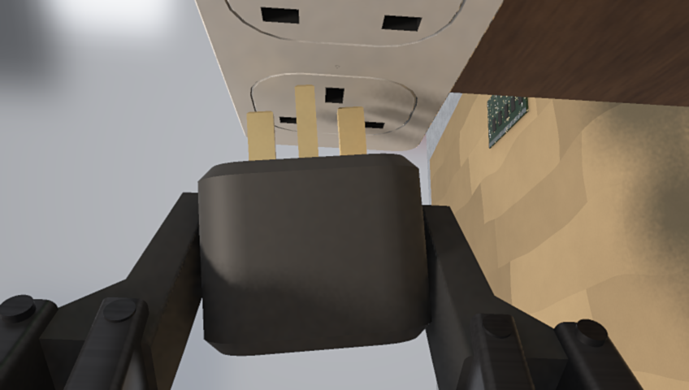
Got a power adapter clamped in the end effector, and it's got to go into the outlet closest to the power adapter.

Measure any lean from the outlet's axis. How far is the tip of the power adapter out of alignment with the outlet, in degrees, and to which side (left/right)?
7 degrees, left
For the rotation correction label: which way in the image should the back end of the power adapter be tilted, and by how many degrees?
Left, 7°
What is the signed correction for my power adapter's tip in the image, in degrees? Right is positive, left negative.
7°
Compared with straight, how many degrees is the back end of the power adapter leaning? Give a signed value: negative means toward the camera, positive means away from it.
+9°
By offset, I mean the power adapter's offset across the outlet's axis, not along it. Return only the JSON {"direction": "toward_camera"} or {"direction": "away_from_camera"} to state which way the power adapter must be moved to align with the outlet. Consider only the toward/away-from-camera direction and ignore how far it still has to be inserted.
{"direction": "away_from_camera"}
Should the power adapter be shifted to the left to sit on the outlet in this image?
No
